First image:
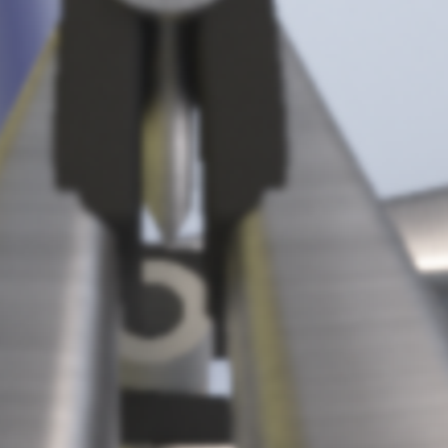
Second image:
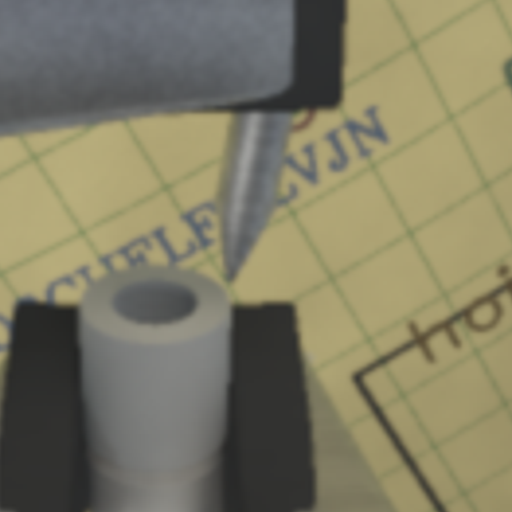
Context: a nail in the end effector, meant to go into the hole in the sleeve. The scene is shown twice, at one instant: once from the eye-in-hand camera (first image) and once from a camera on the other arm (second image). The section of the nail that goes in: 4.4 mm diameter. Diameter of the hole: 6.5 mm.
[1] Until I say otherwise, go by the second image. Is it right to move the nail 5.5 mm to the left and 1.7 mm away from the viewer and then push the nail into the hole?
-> Not yet. Tilt the nail's rear end 8 deg to the left, pivoting on its tip. Then make that move, and push it straight in.
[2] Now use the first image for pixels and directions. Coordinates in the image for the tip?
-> [169, 246]
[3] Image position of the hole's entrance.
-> [149, 310]
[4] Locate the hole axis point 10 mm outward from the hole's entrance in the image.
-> [147, 257]
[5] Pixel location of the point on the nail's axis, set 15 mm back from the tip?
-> [168, 139]
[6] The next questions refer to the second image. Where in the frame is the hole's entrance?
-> [155, 302]
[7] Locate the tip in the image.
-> [230, 280]
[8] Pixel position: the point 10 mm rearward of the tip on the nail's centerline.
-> [253, 162]
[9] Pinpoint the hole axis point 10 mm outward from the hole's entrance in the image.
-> [155, 187]
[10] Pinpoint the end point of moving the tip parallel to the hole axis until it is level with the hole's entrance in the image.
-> [228, 314]
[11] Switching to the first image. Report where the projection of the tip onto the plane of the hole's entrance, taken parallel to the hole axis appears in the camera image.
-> [169, 262]
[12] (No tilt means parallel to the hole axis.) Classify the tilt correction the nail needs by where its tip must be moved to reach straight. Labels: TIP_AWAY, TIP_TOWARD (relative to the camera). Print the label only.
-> TIP_AWAY
